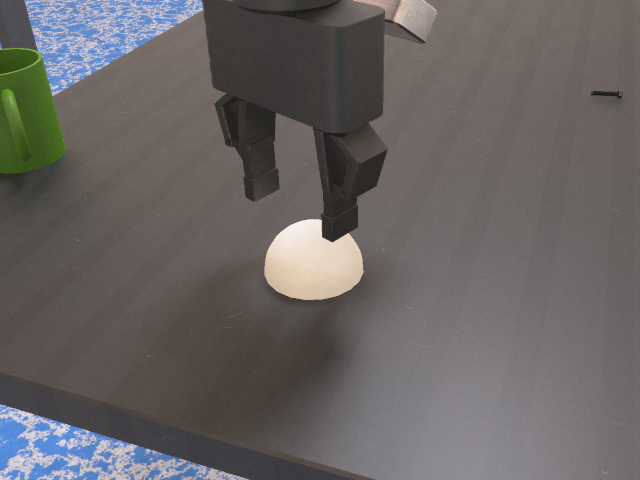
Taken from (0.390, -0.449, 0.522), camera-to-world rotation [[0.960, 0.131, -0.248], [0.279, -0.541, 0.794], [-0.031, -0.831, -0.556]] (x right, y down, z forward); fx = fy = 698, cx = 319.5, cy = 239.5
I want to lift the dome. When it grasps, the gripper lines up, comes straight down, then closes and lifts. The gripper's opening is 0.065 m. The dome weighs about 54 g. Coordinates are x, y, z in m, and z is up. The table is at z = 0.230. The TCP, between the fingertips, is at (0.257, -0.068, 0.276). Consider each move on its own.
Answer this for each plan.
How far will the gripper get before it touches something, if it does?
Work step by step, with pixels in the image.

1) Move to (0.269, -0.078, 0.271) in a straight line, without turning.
Path of the gripper's tip: (299, 211) to (312, 229)
Height above the table: 0.046 m to 0.041 m
Nothing is in the way.
Answer: All the way

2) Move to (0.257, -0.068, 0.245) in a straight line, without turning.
Path of the gripper's tip: (299, 211) to (301, 249)
Height above the table: 0.046 m to 0.015 m
After 0.022 m, a finger hits the dome at (339, 255).
Answer: About 0.022 m

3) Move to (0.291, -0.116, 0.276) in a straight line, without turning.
Path of the gripper's tip: (299, 211) to (328, 258)
Height above the table: 0.046 m to 0.046 m
Nothing is in the way.
Answer: All the way

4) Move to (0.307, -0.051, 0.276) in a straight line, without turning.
Path of the gripper's tip: (299, 211) to (377, 207)
Height above the table: 0.046 m to 0.046 m
Nothing is in the way.
Answer: All the way
